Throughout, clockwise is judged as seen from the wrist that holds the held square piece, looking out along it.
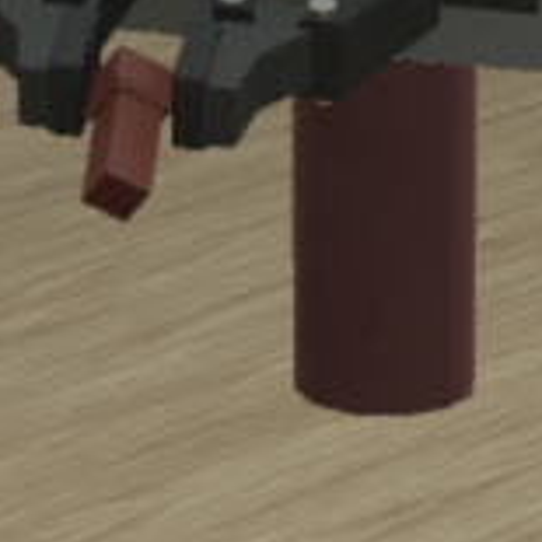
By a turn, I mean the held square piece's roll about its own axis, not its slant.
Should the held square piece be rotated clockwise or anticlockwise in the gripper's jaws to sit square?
clockwise
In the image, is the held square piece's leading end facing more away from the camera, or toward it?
toward
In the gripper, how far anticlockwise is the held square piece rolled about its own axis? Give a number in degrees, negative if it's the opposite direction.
+32
